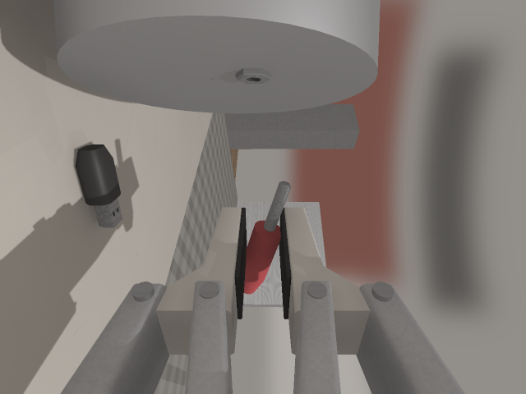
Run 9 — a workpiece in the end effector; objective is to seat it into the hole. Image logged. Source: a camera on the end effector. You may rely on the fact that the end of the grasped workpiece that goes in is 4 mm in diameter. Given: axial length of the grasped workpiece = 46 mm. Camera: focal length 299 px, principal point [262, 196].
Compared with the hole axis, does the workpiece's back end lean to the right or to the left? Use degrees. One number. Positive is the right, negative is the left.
-17

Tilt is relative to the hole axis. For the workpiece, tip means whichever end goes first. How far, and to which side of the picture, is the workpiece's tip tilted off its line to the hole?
17° to the right

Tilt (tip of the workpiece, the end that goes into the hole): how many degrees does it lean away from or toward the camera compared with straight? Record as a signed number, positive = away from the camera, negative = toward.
-23°

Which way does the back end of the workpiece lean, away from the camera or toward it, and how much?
Away from the camera, 23 degrees.

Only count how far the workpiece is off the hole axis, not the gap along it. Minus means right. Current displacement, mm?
-9.7 mm

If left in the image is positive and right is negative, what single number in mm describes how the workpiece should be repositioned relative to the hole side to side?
+9.7 mm

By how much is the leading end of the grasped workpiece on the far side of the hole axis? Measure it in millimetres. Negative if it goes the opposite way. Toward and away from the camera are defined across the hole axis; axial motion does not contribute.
+4.1
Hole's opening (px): [253, 79]
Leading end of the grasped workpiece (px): [285, 183]
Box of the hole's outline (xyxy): [246, 77, 260, 81]
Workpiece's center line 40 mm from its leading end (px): [251, 275]
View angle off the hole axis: 74 degrees
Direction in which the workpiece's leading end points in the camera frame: [0.28, -0.84, -0.47]
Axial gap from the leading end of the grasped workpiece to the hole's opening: 29.9 mm
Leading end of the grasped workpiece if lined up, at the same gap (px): [253, 183]
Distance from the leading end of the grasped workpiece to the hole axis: 10.5 mm
